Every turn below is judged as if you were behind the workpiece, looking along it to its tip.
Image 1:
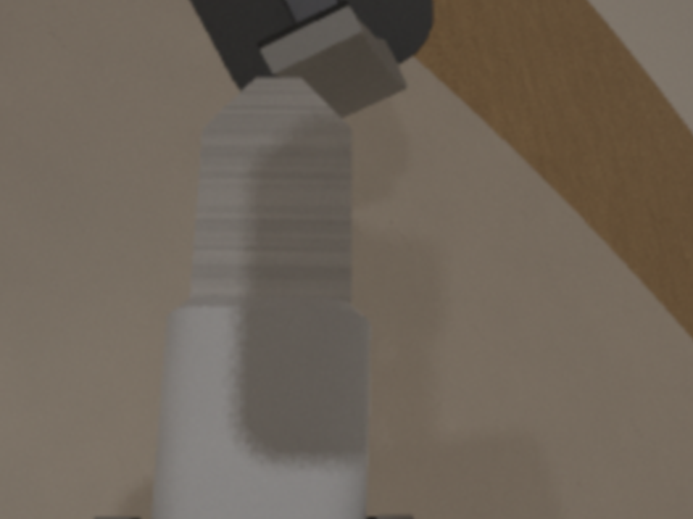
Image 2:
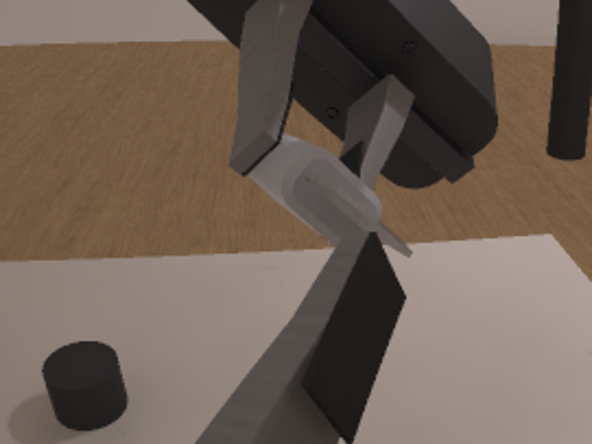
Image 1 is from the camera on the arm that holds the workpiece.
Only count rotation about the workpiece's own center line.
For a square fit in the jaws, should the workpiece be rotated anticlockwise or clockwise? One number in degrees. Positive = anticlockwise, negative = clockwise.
-4
